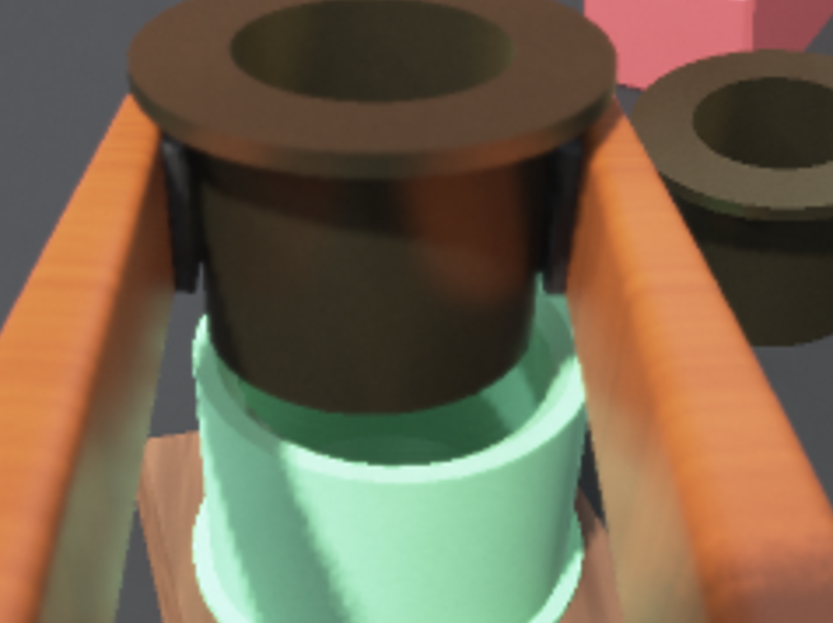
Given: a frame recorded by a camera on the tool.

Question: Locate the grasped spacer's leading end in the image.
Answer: (370, 315)
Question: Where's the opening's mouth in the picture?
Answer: (394, 342)
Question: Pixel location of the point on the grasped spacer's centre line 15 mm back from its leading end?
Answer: (371, 173)
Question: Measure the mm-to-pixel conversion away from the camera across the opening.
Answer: 6.1
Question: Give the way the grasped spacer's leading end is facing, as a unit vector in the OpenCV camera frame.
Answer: [0.01, 0.94, 0.34]
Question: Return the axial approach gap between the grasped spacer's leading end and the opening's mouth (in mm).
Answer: 8.4 mm
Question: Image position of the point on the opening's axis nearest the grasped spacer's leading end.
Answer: (396, 275)
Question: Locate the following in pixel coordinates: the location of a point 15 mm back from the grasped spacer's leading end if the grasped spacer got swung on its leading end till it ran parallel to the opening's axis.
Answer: (372, 178)
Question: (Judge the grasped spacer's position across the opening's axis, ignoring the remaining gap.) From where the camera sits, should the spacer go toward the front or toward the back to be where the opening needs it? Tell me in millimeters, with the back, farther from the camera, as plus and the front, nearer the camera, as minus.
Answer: +6.5 mm
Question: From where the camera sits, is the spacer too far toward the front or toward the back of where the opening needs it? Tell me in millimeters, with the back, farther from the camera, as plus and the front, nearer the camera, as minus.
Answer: -6.5 mm
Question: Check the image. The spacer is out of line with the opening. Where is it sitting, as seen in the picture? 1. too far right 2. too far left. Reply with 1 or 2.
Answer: 2
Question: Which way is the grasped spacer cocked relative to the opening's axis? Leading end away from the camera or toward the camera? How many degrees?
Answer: toward, 4°
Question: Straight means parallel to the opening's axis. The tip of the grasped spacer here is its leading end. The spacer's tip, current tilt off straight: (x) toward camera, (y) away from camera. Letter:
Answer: x
